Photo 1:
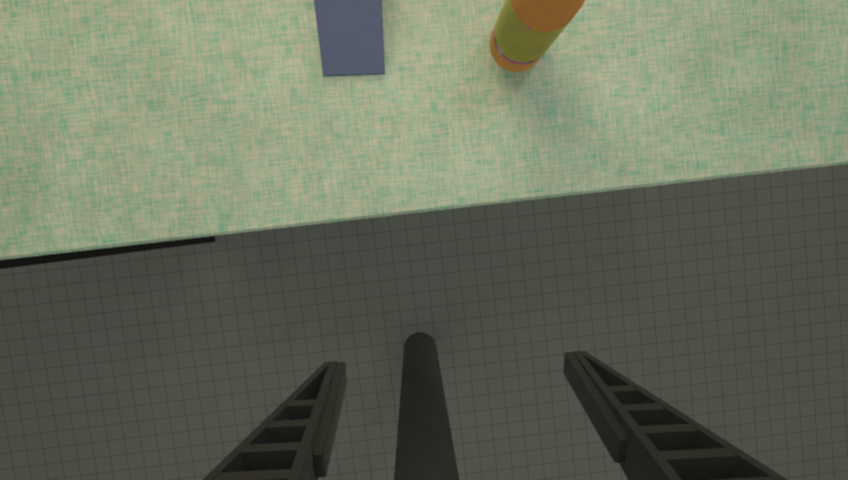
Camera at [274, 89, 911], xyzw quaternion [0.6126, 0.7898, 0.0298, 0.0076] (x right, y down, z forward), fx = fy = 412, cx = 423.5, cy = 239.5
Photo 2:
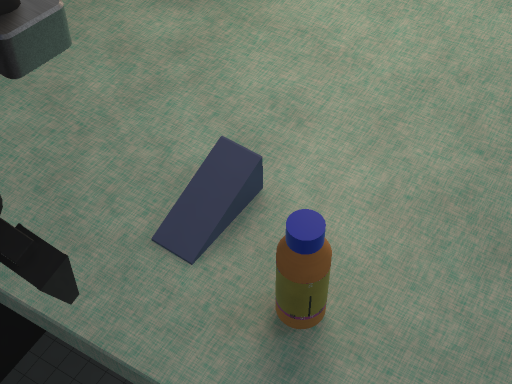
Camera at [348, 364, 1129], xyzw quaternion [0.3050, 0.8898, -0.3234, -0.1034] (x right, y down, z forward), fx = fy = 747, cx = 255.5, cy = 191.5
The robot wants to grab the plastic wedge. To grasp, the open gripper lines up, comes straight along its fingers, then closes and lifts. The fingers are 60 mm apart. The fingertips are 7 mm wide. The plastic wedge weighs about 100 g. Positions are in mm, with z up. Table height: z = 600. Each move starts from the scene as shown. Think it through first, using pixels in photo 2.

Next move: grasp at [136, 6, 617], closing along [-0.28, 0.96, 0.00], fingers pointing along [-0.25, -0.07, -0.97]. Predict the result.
Open fingertips: [180, 188] and [233, 218]
Their height above the table: 17 mm
Way in: clear.
The fingers overlap it by 6 mm from their tips.
Width at the pads: 44 mm
Once gripped, the pads press on it head-on.
Weight: about 100 g
Center of mass: [218, 192]
The pads can hold that.
Answer: It's held firmly, and lifts cleanly.

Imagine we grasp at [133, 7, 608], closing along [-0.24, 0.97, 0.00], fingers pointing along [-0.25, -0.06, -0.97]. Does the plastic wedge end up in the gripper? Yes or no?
Open fingertips: [185, 192] and [237, 224]
Their height above the table: 8 mm
Way in: clear.
The fingers overlap it by 16 mm from their tips.
Width at the pads: 45 mm
Once gripped, the pads press on it head-on.
Weight: about 100 g
Center of mass: [218, 192]
The pads can hold that.
Answer: Yes

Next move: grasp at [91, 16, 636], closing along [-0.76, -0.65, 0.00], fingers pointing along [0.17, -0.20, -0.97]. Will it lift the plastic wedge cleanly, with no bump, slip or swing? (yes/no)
Open fingertips: [246, 197] and [260, 147]
Their height above the table: 36 mm
Way in: clear.
The fingers overlap it by 9 mm from their tips.
They meet a corner or a slope.
That's too steep for friction to hold.
Answer: no

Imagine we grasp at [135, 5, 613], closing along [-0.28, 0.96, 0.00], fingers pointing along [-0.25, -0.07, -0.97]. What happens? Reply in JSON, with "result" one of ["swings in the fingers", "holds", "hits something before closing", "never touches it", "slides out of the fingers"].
Open fingertips: [181, 189] and [234, 220]
Their height above the table: 13 mm
Way in: clear.
The fingers overlap it by 10 mm from their tips.
Width at the pads: 44 mm
Once gripped, the pads press on it head-on.
Weight: about 100 g
Center of mass: [218, 192]
The pads can hold that.
Answer: {"result": "holds"}

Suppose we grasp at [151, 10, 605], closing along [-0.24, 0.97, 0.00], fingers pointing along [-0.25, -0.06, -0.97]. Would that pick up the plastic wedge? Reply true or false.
Open fingertips: [171, 205] and [222, 238]
Their height above the table: 5 mm
Way in: clear.
The fingers overlap it by 12 mm from their tips.
Width at the pads: 44 mm
Once gripped, the pads press on it head-on.
Weight: about 100 g
Center of mass: [218, 192]
The pads can hold that.
Answer: true
